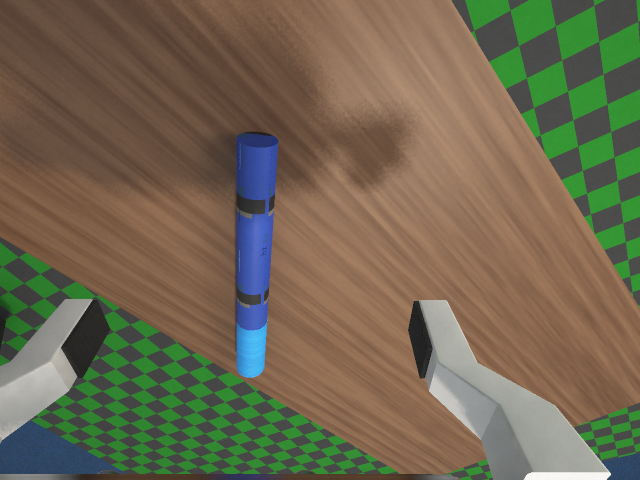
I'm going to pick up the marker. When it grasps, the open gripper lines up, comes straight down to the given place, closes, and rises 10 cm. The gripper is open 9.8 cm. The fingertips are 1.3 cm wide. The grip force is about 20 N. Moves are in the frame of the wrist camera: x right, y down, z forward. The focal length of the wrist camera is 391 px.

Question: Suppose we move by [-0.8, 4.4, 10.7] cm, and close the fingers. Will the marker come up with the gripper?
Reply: Yes

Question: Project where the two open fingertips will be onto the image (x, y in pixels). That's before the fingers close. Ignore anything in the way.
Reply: [190, 354] and [355, 355]

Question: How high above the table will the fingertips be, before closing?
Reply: 0.4 cm

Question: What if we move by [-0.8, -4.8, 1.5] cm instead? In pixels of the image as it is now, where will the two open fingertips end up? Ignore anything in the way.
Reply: [106, 172] and [379, 173]

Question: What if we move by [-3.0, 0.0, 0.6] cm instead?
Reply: [27, 310] and [318, 311]

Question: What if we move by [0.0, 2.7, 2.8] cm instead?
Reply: [144, 369] and [394, 369]

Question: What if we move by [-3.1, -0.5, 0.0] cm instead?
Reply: [8, 300] and [315, 301]
